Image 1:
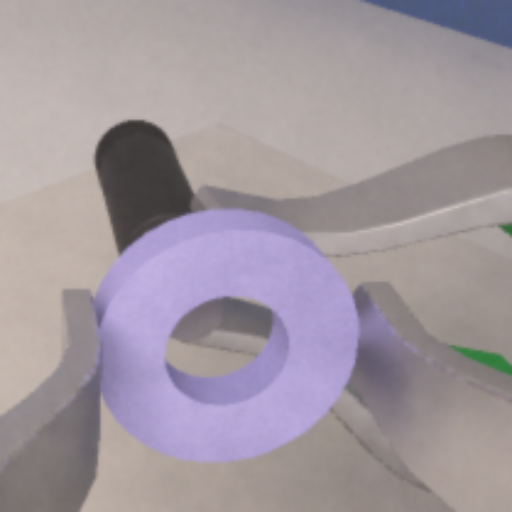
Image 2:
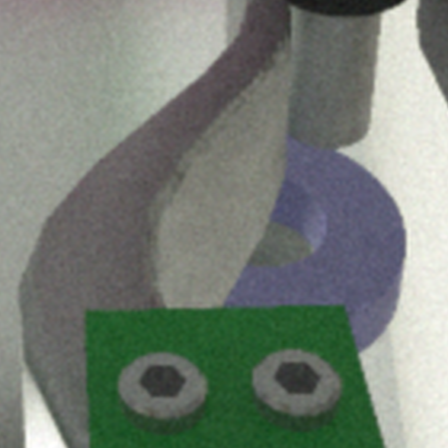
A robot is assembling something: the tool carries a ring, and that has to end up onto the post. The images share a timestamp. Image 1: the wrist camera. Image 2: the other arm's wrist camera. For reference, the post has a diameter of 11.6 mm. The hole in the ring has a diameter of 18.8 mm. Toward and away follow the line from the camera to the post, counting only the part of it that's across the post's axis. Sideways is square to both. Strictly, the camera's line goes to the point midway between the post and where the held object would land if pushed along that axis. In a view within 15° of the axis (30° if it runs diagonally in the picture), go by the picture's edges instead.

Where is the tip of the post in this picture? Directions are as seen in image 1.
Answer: [189, 313]
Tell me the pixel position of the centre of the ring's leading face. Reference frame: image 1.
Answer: [213, 325]
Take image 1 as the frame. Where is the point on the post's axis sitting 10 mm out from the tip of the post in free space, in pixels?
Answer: [200, 340]
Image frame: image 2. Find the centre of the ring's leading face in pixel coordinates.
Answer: [256, 217]
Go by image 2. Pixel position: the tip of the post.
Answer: [324, 118]
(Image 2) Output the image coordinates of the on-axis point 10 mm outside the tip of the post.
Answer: [318, 177]
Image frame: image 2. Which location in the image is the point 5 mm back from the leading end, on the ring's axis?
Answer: [254, 245]
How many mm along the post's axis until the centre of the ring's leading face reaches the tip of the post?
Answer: 19 mm
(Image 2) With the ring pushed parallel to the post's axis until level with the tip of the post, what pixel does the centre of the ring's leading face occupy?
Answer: [263, 110]
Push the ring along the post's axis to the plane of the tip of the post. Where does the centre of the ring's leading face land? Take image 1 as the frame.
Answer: [193, 273]
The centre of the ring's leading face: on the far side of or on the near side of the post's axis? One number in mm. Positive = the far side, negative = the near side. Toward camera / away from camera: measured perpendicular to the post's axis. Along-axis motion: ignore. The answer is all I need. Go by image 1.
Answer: -7
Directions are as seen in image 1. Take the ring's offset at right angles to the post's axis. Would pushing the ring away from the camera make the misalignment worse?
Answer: No
